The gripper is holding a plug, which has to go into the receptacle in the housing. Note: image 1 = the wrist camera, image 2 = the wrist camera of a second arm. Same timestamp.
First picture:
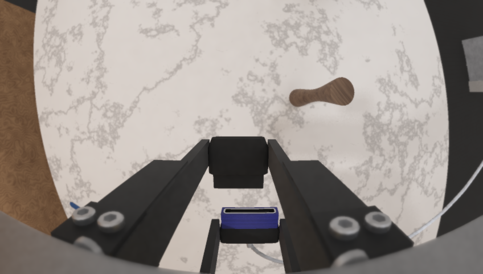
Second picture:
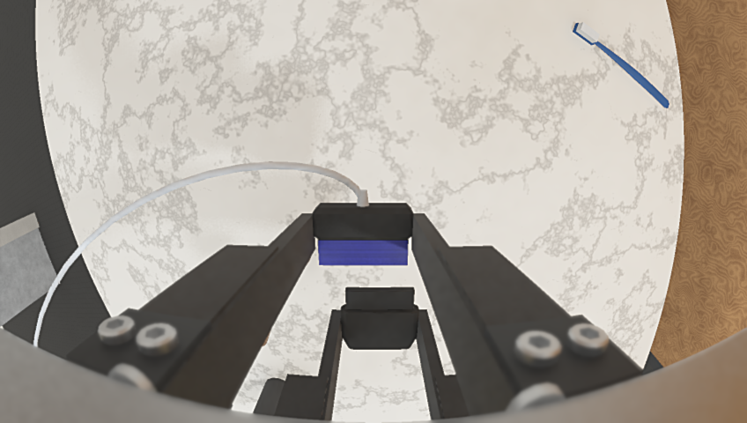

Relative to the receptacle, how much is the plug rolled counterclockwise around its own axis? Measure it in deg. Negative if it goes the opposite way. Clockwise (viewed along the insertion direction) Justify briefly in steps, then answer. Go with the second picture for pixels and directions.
Across its leading end, its midline runs from [345, 288] to [414, 288]
Matched to the receptacle, that would run from [345, 288] to [414, 288]
So it's rolled about 0°
Answer: 0
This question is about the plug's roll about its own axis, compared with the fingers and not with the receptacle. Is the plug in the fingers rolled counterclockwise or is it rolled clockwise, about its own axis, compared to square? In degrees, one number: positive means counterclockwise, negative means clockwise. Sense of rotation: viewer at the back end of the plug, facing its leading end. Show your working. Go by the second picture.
Across its leading end, its midline runs from [345, 288] to [414, 288]
Square in the fingers, that would run from [345, 288] to [414, 288]
So it's rolled about 0°
Answer: 0
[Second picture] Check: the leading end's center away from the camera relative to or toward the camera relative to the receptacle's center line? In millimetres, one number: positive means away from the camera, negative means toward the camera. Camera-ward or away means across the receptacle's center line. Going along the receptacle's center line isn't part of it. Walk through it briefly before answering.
The second picture: leading end at [380, 289], receptacle at [363, 261]
The first picture: leading end at [238, 187], receptacle at [249, 210]
Let g be the gap along the axis, d the offset away from the second picture's camera, and s the offset to the right in the second picture
s ≈ 7.1 mm
In the second picture it looks 12.5 mm out along the axis: 0.92 g - 0.4 d + 0.01 s = 12.5
In the first picture it looks 14.6 mm out along the axis: 0.86 g + 0.51 d - 0.01 s = 14.6
Solving: g = 15.0 mm, d = 3.5 mm
Answer: 3.5
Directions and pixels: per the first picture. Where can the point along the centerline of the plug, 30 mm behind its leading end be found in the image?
[238, 140]
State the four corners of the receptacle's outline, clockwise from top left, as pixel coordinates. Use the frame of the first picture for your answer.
[225, 209], [273, 208], [274, 212], [224, 212]
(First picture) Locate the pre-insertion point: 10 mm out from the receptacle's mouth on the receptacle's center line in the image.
[249, 197]
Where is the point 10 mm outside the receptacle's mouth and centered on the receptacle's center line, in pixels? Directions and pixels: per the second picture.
[363, 282]
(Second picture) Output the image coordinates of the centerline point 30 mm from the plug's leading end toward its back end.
[379, 342]
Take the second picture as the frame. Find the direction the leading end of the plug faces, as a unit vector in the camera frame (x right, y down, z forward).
[0.00, -0.97, -0.26]
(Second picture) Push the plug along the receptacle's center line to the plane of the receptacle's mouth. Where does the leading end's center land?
[380, 258]
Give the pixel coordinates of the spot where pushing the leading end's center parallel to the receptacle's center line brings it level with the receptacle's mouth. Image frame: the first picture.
[238, 208]
